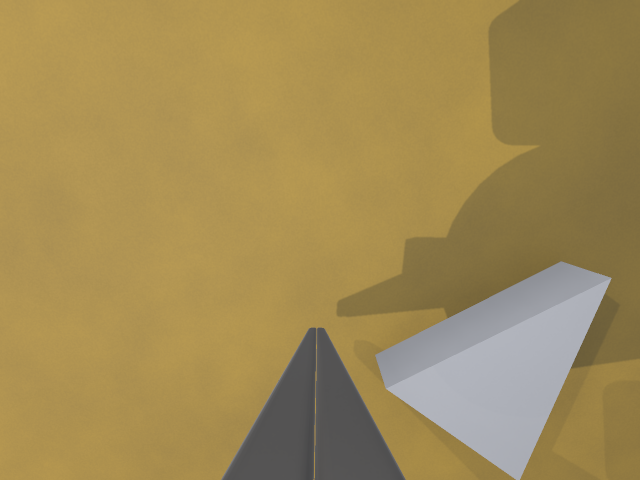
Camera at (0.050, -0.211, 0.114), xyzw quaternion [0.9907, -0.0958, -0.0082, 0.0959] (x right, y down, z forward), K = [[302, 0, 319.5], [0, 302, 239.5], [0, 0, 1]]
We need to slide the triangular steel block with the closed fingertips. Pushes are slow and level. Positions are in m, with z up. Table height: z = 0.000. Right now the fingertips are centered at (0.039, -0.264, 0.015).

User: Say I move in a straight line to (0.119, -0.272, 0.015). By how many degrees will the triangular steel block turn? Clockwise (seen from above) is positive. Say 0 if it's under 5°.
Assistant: 15
